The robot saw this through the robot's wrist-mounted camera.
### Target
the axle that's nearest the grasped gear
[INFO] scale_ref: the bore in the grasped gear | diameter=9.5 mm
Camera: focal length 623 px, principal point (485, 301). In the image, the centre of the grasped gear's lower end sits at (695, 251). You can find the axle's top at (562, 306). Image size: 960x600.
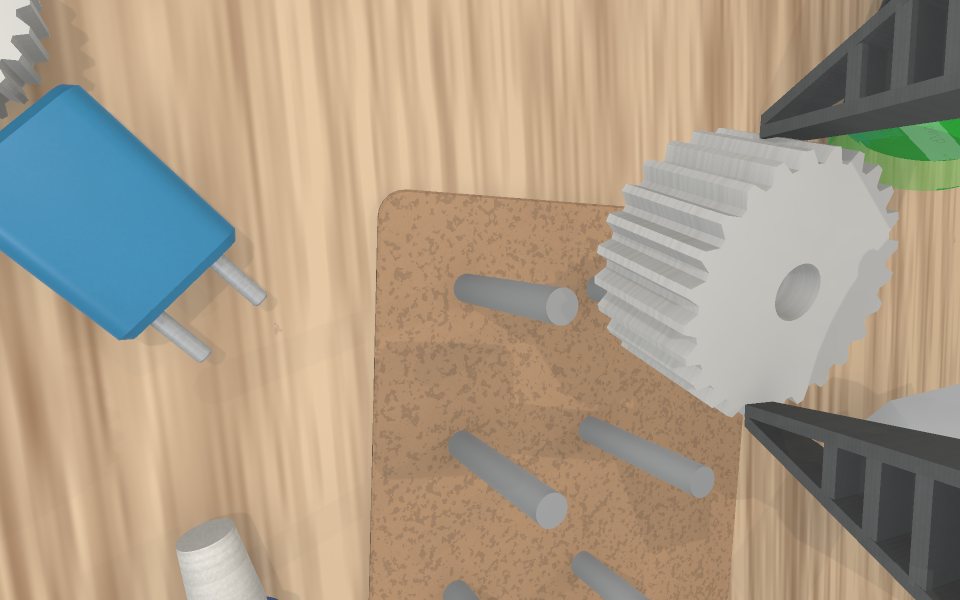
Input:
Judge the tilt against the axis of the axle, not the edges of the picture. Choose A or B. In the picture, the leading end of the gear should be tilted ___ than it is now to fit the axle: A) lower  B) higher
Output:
A
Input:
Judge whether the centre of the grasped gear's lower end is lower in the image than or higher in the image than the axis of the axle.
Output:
Higher
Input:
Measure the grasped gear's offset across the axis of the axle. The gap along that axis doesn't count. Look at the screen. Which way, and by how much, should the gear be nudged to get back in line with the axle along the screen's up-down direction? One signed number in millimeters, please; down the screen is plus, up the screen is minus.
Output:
+14 mm
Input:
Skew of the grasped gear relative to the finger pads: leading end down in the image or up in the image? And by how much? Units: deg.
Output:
Up, 16.8°
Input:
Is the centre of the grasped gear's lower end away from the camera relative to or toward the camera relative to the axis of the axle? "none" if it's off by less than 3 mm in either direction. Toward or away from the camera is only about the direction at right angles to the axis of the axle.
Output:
Away
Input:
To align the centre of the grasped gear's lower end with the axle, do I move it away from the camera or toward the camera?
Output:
Toward
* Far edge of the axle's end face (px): (578, 307)
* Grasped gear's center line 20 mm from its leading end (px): (783, 286)
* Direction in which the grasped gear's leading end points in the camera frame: [-0.41, -0.35, 0.84]
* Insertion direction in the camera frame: [-0.45, -0.10, 0.89]
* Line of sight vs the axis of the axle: 34.6°
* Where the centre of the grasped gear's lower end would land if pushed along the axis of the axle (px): (585, 247)
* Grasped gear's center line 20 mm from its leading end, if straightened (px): (791, 255)
